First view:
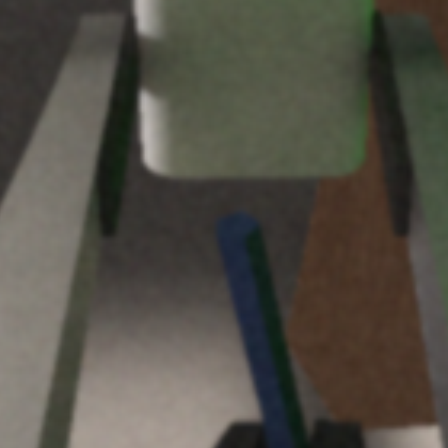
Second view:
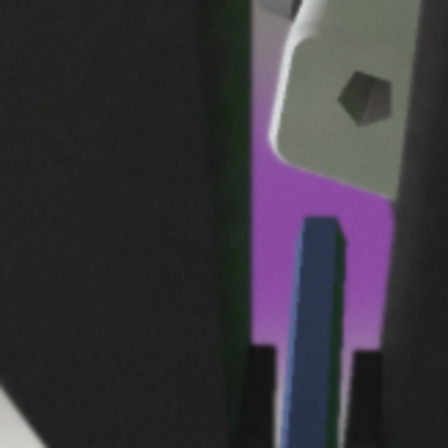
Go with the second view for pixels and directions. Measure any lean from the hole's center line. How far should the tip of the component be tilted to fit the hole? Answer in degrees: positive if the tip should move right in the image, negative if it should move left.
+10°
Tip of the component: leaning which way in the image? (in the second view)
Left
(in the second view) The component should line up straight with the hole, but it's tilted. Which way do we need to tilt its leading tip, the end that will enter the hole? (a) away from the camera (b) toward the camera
b
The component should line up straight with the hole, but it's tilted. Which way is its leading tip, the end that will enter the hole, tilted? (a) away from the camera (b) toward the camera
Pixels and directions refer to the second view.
a
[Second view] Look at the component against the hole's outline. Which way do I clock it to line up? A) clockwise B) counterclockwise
A
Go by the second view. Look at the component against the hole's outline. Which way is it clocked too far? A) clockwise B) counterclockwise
B
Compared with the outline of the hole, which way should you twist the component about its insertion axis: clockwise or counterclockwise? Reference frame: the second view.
Twist it clockwise.
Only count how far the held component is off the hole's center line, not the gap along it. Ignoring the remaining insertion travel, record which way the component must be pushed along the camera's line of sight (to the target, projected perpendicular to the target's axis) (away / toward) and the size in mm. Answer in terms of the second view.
Toward, 6.6 mm
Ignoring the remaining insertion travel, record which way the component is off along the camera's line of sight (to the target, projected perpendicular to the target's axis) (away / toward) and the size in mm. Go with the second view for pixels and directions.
Away, 6.6 mm
